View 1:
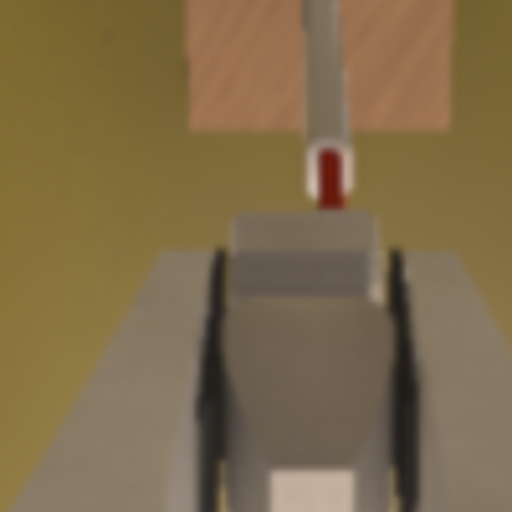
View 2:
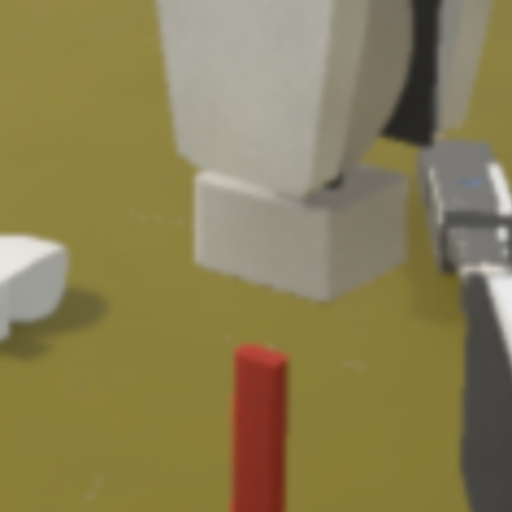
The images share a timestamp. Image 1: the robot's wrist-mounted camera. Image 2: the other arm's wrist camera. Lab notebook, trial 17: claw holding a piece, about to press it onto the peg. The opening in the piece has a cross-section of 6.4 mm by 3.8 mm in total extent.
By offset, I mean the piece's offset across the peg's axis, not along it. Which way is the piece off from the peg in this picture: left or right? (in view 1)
left
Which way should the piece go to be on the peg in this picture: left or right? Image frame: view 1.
right
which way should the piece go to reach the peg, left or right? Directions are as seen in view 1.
right
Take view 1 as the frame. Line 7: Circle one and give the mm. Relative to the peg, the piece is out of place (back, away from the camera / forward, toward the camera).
Forward, toward the camera, 2.3 mm
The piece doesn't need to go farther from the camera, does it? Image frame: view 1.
Yes, it does.
